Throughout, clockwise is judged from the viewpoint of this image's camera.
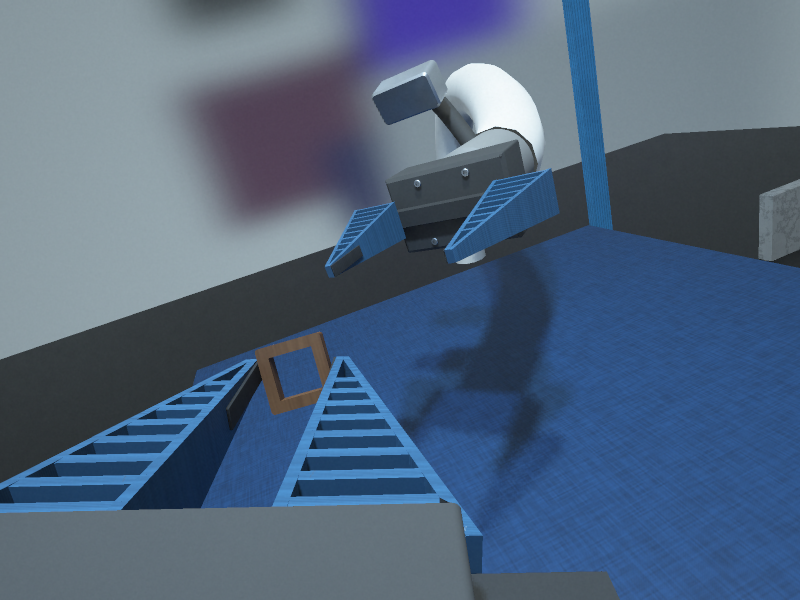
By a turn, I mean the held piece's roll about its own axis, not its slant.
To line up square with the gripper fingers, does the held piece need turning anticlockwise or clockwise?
clockwise
